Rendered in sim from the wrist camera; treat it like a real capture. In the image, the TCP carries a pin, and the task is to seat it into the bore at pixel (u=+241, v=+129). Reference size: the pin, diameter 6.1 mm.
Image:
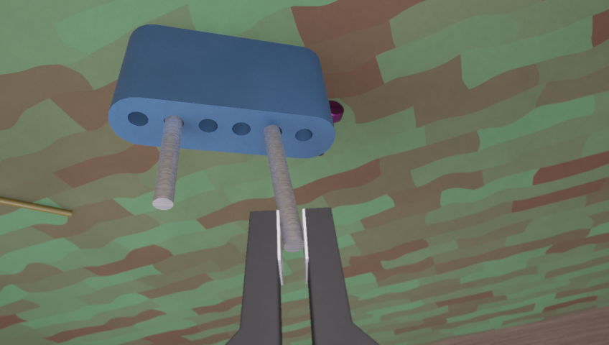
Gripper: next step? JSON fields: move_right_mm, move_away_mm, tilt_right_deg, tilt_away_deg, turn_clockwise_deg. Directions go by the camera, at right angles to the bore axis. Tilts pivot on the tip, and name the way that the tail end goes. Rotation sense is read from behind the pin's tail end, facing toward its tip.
{"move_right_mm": -11.0, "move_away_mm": 0.8, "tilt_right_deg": -4, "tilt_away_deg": 6, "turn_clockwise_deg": 0}
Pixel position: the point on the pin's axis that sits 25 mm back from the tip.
(281, 179)
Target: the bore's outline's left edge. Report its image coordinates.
(232, 129)
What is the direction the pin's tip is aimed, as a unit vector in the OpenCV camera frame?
[-0.18, -0.69, 0.70]
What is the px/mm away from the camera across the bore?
2.0
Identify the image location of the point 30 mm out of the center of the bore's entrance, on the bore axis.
(242, 193)
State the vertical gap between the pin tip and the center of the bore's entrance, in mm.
3
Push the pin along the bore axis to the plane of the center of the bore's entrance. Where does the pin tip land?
(271, 126)
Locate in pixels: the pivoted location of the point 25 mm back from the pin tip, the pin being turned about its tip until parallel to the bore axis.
(275, 184)
